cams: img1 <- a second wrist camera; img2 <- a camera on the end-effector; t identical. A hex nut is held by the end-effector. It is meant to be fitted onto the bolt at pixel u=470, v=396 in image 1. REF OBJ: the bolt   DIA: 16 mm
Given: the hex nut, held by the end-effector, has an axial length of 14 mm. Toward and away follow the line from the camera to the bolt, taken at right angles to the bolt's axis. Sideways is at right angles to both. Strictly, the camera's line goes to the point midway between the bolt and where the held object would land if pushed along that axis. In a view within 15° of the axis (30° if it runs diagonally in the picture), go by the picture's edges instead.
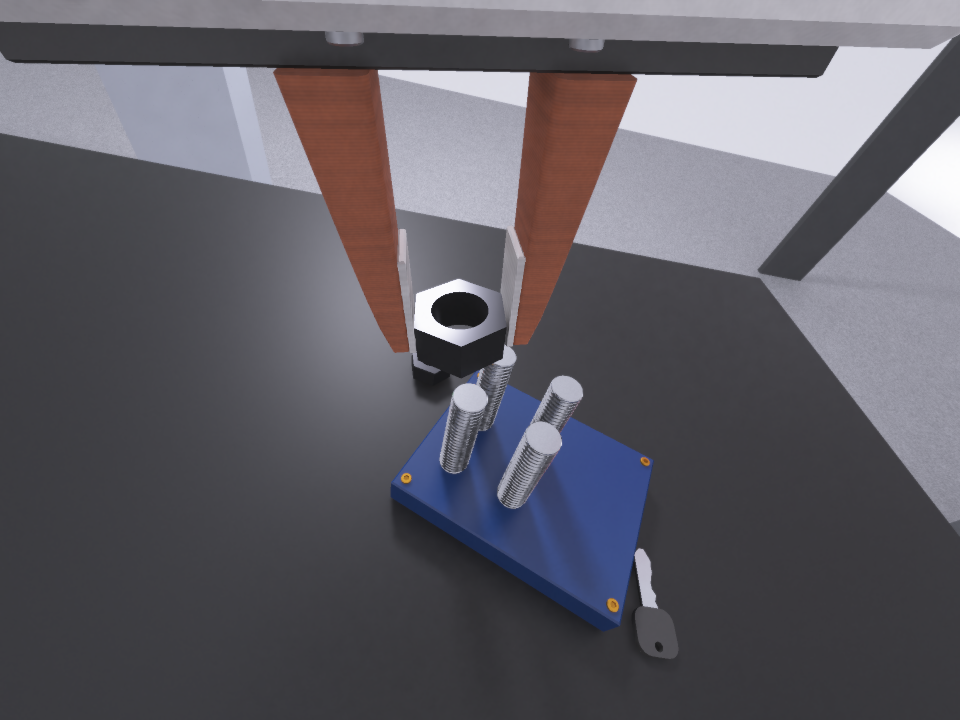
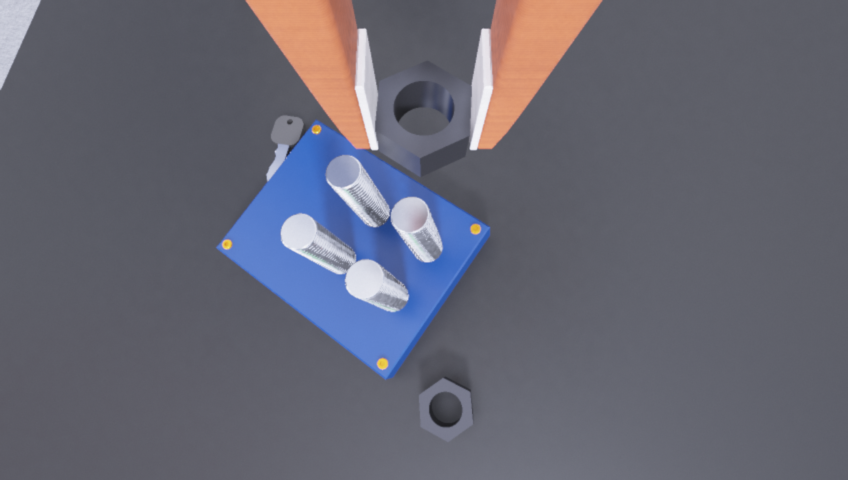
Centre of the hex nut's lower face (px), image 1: [459, 342]
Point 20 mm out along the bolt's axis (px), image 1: [478, 366]
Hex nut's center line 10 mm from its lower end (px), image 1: [459, 319]
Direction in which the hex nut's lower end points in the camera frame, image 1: [-0.04, 0.67, 0.74]
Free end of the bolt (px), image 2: [409, 214]
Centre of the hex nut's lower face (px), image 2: [423, 131]
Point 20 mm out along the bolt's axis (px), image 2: [400, 197]
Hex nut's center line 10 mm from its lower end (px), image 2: [423, 114]
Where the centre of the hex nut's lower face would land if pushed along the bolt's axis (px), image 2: [438, 185]
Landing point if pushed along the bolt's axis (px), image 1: [445, 420]
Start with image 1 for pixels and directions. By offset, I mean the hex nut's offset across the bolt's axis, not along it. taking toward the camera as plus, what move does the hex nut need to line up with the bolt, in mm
-14.3 mm
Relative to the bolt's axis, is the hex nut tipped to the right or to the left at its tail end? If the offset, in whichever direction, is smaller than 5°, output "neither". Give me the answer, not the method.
Left
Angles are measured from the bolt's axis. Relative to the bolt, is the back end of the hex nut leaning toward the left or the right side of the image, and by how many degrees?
Toward the left side, 8 degrees
